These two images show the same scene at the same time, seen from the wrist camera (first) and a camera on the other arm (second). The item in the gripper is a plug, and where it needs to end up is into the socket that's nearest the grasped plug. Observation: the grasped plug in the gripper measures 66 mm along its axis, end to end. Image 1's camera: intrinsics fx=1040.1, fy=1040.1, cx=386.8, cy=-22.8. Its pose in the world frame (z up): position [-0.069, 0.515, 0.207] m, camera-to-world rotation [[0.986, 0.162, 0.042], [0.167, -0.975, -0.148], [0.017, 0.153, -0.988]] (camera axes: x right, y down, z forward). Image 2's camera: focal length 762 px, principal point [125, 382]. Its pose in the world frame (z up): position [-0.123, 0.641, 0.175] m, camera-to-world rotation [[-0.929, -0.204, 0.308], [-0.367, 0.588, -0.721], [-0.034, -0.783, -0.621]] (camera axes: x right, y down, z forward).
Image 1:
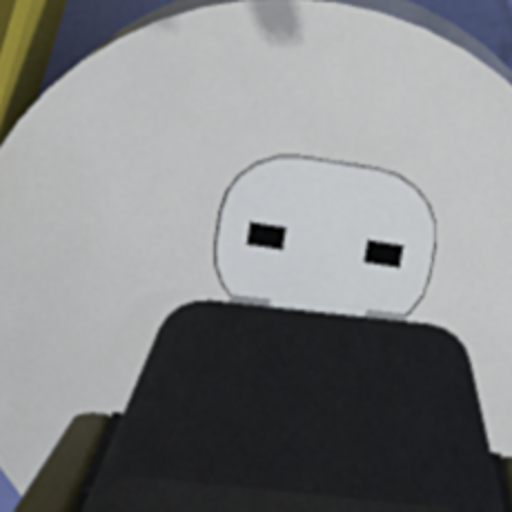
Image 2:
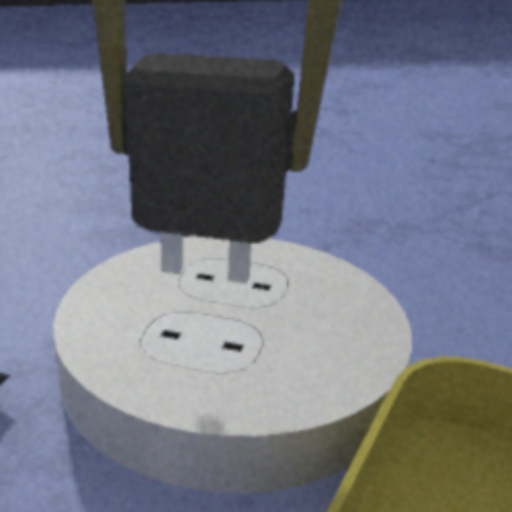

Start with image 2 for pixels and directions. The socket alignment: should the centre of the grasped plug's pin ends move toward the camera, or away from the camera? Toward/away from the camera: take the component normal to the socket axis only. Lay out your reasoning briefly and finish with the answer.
Image 2: tip at [204, 275], socket at [201, 340]
Image 1: tip at [317, 314], socket at [325, 245]
Let g be the gap along the axis, d the offset away from image 2's camera, and s the offset to the right in image 2
s ≈ 0.4 mm
In image 2 it looks 20.9 mm out along the axis: 0.82 g + 0.58 d = 20.9
In image 1 it looks 11.0 mm out along the axis: 0.4 g + 0.9 d + 0.2 s = 11.0
Solving: g = 24.7 mm, d = 1.2 mm
Answer: Toward

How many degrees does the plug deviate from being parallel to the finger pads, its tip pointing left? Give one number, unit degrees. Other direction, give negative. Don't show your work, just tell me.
0

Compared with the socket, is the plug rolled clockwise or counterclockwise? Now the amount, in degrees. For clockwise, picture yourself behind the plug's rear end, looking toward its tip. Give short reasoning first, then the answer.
Across its tip, its midline runs from [162, 269] to [248, 281]
Matched to the socket, that would run from [163, 268] to [248, 282]
So it's rolled about 2° counterclockwise
Answer: Counterclockwise, 2°

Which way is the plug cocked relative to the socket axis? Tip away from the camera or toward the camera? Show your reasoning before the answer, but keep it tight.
If it were straight, the plug would be seen about 60° from end-on
It's seen about 58° from end-on
Its rear end leans 60 - 58 = 2° toward the camera, so its tip points away from the camera
Answer: Away

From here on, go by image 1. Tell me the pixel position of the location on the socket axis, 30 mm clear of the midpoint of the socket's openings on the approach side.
[317, 322]

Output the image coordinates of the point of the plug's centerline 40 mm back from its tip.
[304, 456]

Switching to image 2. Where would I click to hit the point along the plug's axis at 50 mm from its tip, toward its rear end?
[207, 122]

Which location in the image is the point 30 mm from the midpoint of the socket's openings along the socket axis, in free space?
[204, 262]

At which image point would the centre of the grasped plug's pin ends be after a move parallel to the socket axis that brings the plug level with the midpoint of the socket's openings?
[202, 338]

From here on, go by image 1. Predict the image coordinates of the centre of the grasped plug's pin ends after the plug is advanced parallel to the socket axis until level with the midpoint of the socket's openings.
[323, 251]
